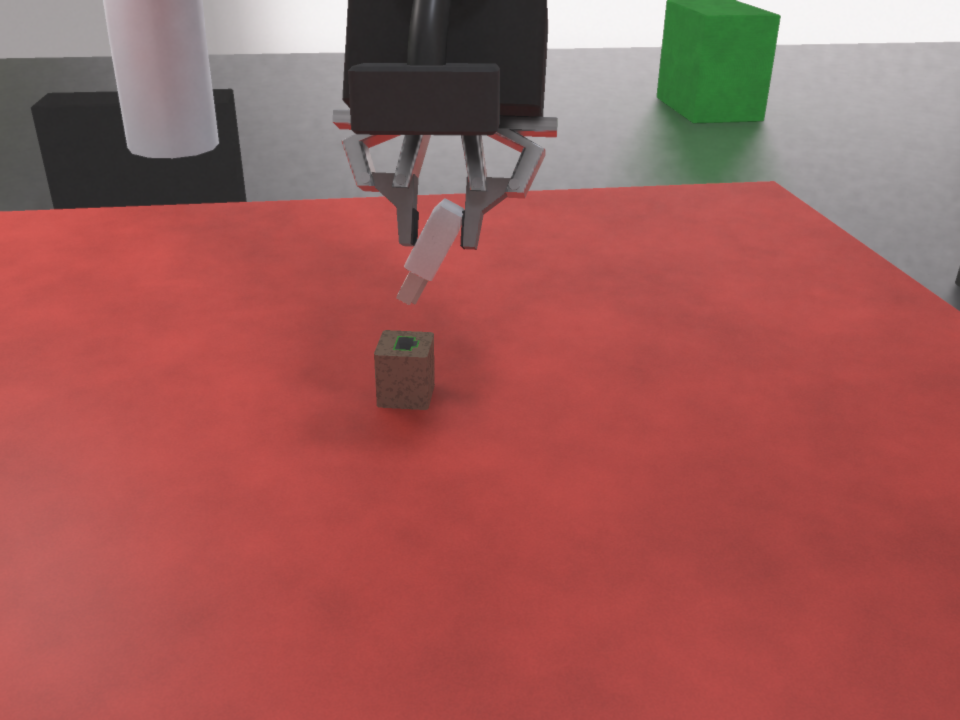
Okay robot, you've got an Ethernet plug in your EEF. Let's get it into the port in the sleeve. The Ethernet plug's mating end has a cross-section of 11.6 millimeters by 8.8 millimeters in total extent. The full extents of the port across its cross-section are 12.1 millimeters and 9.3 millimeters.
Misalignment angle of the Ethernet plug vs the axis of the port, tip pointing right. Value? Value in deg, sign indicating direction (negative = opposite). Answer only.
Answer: -27
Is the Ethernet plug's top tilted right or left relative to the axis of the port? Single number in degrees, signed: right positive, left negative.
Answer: +27
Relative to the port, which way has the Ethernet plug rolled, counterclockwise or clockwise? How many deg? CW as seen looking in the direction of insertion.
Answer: clockwise, 1°
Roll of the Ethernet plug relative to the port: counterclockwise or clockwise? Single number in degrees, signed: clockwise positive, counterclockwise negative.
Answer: +1
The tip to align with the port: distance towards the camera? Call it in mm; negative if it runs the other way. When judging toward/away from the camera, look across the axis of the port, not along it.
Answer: -3.3
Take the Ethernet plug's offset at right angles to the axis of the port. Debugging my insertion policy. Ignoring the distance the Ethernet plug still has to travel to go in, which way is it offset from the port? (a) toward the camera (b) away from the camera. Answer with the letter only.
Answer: a
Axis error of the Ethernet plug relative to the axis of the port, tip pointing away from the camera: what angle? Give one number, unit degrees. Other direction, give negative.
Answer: +4
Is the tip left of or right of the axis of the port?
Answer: right
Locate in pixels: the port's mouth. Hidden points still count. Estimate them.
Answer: [404, 343]
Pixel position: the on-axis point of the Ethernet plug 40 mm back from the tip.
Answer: [446, 220]
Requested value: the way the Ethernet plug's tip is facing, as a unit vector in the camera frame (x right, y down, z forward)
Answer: [-0.46, 0.77, 0.45]
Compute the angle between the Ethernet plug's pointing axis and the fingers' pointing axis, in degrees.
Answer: 37°
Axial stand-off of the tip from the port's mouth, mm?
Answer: 24.5 mm
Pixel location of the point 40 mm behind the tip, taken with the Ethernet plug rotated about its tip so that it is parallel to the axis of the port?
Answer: [401, 208]
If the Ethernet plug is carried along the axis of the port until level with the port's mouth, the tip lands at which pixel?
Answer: [406, 346]
